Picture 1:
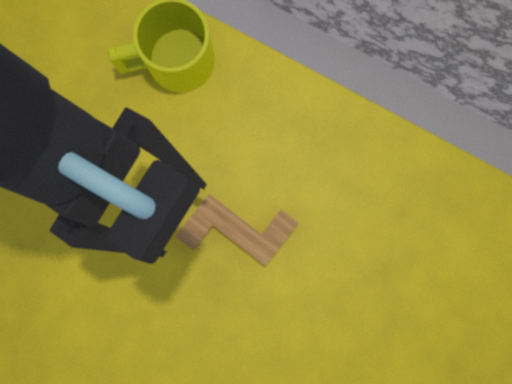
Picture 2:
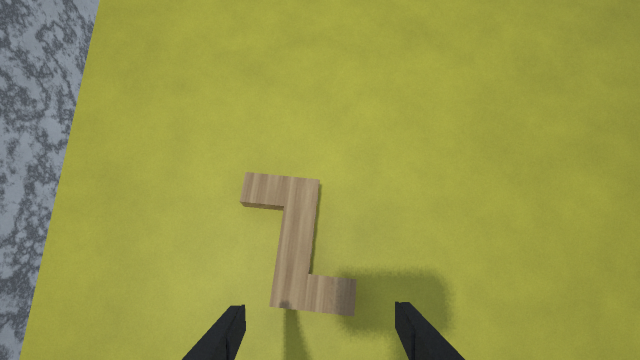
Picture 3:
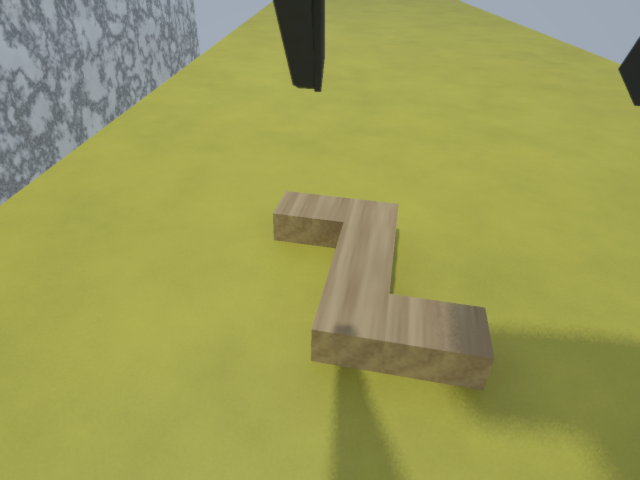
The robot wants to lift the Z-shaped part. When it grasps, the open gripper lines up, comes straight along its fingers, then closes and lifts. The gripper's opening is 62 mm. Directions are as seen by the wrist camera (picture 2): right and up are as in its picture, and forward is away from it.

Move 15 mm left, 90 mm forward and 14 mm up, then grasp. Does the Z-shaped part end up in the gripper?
Yes

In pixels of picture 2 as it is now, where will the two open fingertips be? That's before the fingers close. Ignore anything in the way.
(253, 242) and (342, 240)

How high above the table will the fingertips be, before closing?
10 mm
